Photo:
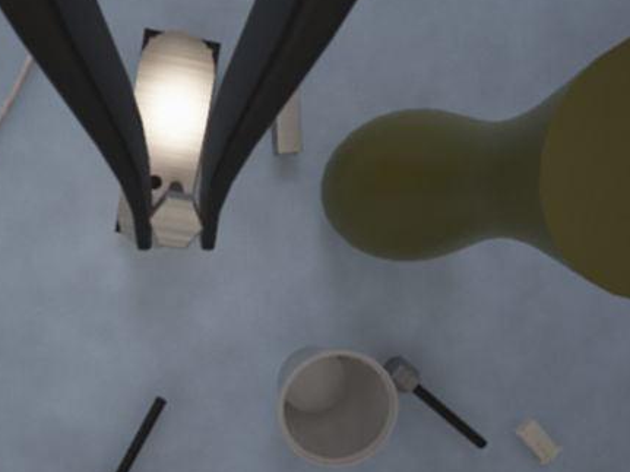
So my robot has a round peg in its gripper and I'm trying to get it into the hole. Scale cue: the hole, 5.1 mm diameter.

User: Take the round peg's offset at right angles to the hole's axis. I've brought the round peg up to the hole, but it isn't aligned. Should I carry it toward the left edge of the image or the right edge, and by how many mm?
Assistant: The left edge, 7.2 mm
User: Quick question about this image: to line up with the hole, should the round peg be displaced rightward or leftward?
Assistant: It should be displaced leftward.
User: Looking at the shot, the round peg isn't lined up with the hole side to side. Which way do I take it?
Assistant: Left
